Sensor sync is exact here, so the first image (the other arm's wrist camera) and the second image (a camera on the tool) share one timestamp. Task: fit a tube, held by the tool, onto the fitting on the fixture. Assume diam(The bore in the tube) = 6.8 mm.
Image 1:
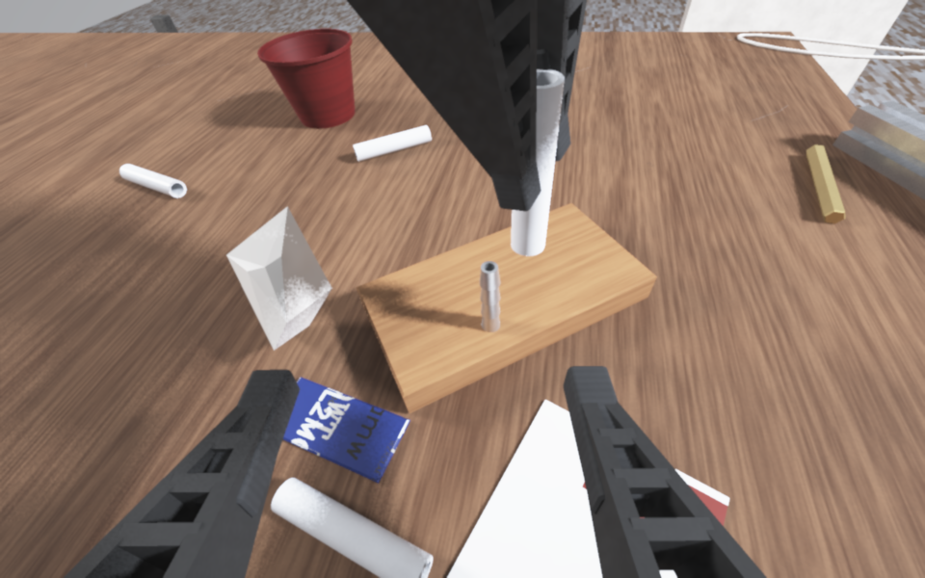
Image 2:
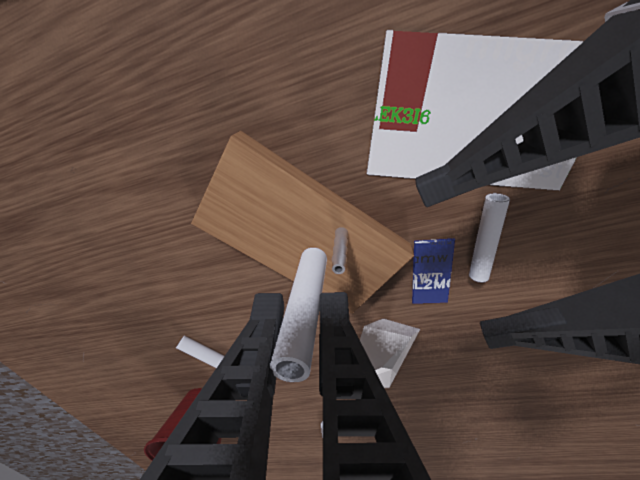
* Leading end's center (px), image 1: (527, 245)
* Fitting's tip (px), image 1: (489, 267)
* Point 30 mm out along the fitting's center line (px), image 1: (487, 176)
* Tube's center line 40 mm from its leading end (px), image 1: (538, 102)
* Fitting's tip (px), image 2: (338, 269)
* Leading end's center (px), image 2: (314, 258)
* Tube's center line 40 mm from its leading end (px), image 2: (293, 352)
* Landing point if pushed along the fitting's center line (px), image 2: (315, 251)
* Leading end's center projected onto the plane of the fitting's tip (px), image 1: (526, 255)

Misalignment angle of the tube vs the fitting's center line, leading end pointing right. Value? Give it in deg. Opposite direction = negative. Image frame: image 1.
0

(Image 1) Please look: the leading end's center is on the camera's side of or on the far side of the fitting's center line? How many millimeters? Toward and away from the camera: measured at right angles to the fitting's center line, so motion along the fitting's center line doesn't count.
Far side, 5 mm

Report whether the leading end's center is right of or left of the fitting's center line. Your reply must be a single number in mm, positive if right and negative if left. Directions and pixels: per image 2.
-10

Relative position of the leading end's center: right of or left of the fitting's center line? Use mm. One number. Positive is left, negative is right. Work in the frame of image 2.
+10
